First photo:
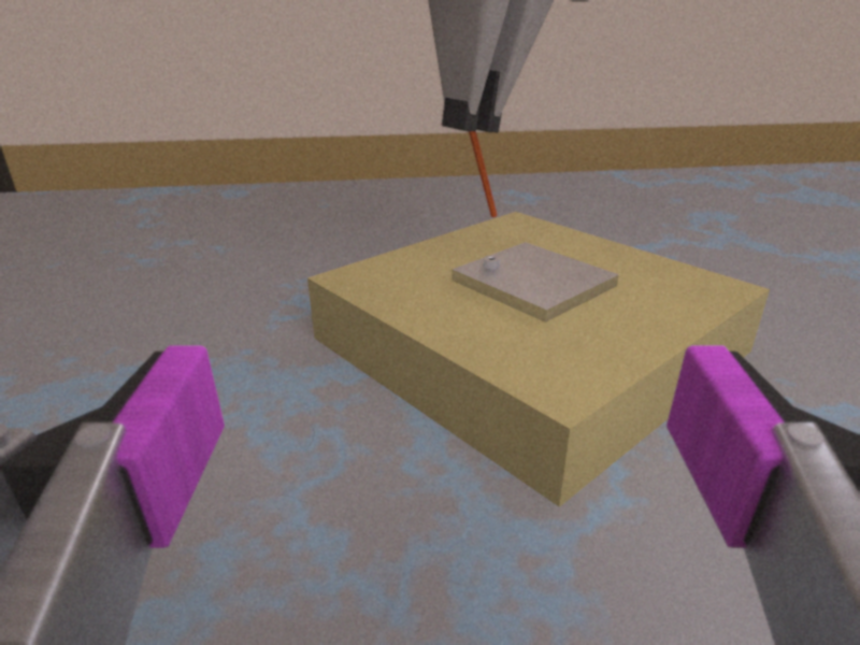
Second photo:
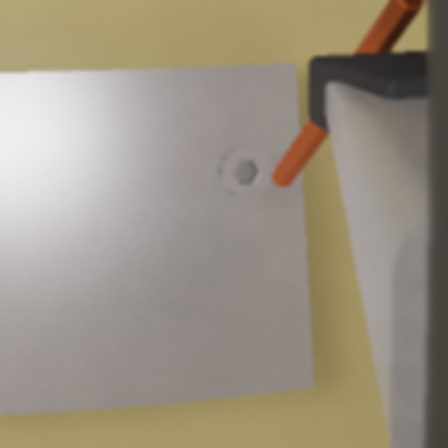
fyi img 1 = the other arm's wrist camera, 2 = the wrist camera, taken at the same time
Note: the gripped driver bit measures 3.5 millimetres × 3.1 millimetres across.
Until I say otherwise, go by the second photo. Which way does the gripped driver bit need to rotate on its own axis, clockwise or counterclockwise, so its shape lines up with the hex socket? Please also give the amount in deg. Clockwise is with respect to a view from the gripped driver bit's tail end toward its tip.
Can't tell exactly from this view: somewhere between 19° clockwise and 11° counterclockwise. I'd look again from closer, or from another side.

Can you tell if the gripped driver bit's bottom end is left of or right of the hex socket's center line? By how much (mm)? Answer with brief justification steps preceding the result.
Tip at [281, 177], hex socket at [248, 172]
Gap along the axis ≈ 22.7 mm
Pushed straight in, it lands at [247, 172]
Its miss has a component of 0.5 px left
Scale that way ≈ 5.79 px/mm
Offset = 0.5 / 5.79 = 0.1 mm
=> Left, 0.1 mm

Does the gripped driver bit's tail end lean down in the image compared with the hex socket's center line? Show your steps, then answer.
Tip at [281, 177]
50 mm back along its center line: [392, 23]
If it were straight, that would be at [406, 193]
The difference has a component of 172.1 px up in the image
At about 9.58 px/mm, that's 172.1 / 9.58 = 18.0 mm
Its tail end leans asin(18.0 / 50) = 21° that way, so its tip points down in the image
=> No
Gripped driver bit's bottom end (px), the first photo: [494, 216]
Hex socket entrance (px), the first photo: [491, 258]
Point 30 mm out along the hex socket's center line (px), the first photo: [494, 201]
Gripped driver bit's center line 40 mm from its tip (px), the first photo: [475, 143]
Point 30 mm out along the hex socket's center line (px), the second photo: [295, 178]
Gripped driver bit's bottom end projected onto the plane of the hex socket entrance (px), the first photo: [492, 258]
